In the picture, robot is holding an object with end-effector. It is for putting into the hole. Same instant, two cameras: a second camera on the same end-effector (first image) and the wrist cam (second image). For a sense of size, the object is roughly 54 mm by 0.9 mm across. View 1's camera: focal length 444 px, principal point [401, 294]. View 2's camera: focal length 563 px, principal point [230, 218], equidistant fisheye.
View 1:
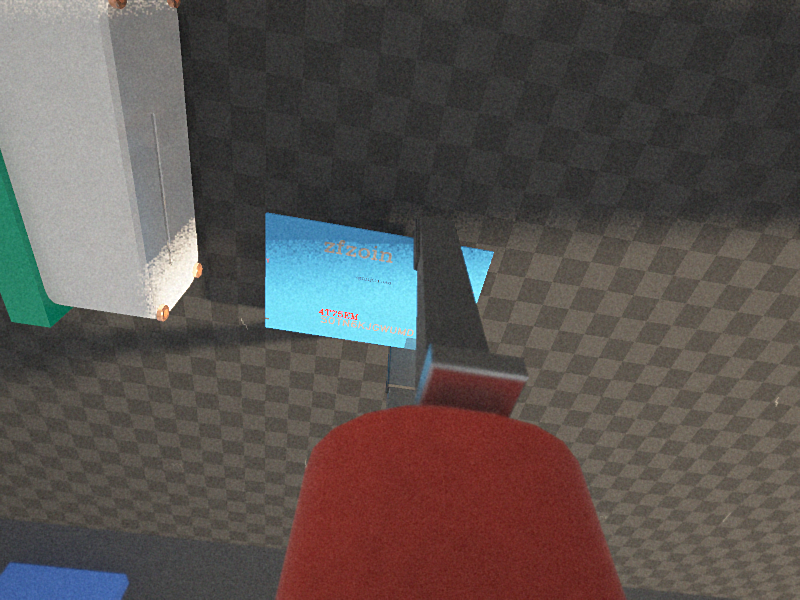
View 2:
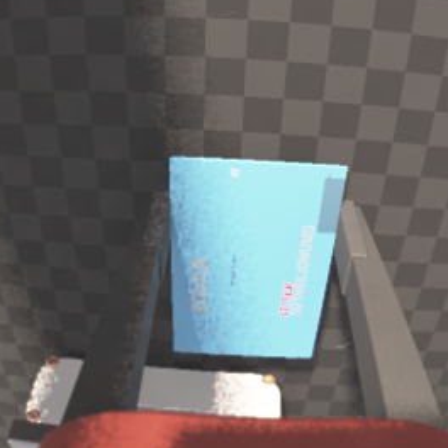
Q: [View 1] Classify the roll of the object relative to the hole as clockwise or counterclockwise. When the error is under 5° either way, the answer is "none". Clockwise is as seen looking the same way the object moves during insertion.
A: none

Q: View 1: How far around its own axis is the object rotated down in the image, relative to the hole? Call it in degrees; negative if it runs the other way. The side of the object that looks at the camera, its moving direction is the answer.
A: 1

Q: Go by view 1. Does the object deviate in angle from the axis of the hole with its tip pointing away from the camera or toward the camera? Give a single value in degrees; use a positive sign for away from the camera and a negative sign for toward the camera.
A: 0

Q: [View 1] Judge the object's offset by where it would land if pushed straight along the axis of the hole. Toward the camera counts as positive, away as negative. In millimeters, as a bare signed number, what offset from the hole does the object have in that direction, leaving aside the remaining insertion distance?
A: -18.6

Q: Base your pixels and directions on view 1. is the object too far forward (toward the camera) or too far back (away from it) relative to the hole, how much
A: too far back, 18.6 mm
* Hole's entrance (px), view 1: [163, 196]
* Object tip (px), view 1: [265, 274]
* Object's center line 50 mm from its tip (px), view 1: [389, 294]
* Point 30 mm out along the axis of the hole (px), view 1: [250, 211]
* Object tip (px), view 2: [242, 354]
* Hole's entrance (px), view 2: [171, 410]
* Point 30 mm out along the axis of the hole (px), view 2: [169, 366]
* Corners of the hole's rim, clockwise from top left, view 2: [111, 402], [233, 413], [233, 416], [111, 405]
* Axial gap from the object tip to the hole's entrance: 34.3 mm
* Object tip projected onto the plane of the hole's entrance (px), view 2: [238, 405]
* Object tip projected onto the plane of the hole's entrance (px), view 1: [177, 260]
